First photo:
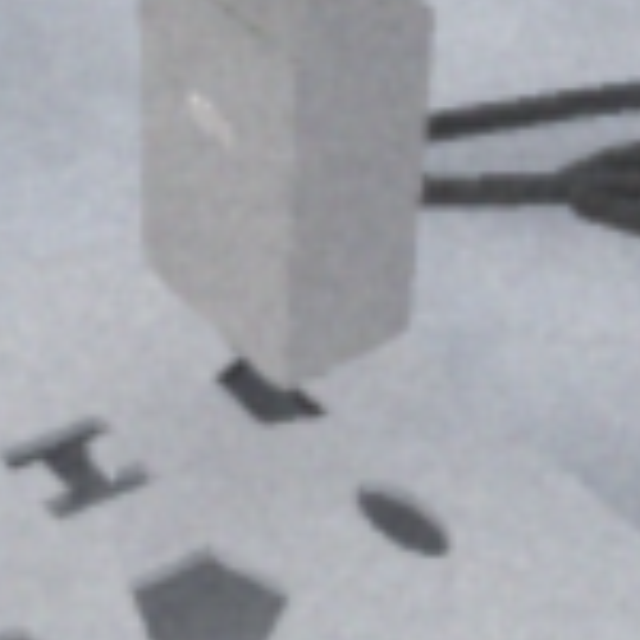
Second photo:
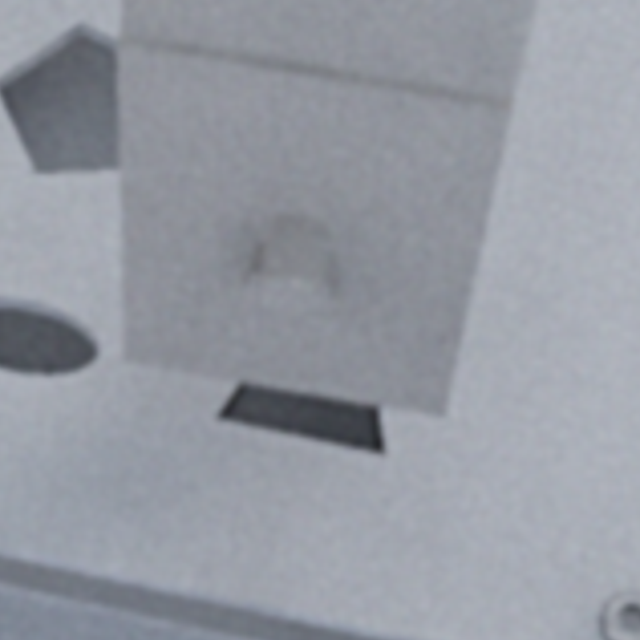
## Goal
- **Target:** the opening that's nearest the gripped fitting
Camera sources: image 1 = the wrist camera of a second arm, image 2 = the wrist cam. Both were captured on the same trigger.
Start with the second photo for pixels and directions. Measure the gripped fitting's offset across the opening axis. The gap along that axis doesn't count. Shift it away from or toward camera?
Toward

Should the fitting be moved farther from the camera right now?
No

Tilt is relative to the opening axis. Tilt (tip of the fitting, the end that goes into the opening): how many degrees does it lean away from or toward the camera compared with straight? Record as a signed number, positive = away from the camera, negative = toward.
-3°

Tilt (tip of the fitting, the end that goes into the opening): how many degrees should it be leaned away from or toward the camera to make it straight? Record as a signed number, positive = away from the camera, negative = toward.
3°

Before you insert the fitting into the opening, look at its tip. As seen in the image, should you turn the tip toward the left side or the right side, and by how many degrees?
The left side, 2 degrees

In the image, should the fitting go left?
No

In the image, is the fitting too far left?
Yes

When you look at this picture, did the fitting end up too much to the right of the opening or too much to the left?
left
